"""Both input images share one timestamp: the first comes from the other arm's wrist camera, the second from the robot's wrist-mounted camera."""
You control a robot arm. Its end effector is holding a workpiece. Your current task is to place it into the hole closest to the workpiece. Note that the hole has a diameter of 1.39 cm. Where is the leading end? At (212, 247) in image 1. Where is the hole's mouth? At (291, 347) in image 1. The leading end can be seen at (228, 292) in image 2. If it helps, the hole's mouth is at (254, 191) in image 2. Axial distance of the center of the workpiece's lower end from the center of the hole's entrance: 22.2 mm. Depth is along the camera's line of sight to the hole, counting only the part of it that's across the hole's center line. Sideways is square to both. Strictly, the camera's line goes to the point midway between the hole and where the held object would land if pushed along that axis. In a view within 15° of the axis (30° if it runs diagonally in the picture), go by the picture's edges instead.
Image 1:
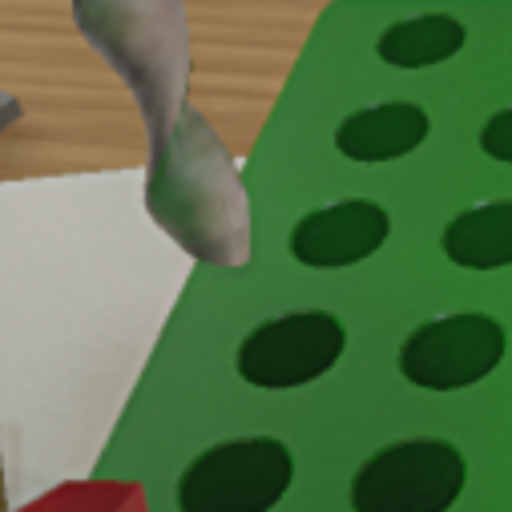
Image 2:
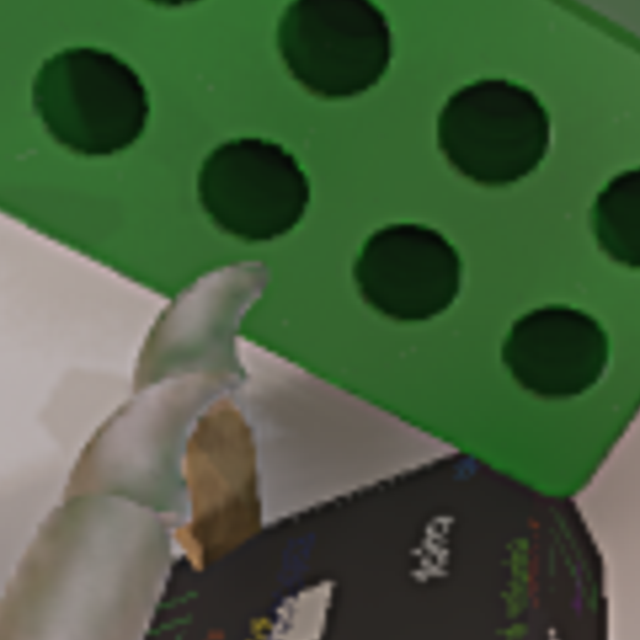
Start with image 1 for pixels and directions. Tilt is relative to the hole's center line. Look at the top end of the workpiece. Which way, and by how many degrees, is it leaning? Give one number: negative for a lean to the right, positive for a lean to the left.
-2.4°
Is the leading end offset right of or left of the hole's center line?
left
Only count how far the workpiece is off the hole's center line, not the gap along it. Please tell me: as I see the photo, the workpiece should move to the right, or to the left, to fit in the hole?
To the right
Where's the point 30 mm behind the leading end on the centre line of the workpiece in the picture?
(148, 65)
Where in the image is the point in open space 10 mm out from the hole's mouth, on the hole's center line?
(271, 298)
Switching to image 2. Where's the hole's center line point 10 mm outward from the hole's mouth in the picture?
(240, 221)
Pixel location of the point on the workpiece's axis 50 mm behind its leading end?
(130, 497)
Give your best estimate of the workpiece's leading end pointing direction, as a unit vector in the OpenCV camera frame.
[0.00, -0.42, 0.91]
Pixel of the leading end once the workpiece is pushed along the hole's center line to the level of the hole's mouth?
(259, 221)
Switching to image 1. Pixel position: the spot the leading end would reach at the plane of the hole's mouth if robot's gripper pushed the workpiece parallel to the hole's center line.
(261, 361)
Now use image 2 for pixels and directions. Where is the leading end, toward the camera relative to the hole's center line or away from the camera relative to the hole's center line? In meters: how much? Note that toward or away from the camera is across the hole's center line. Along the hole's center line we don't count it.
away, 0.004 m
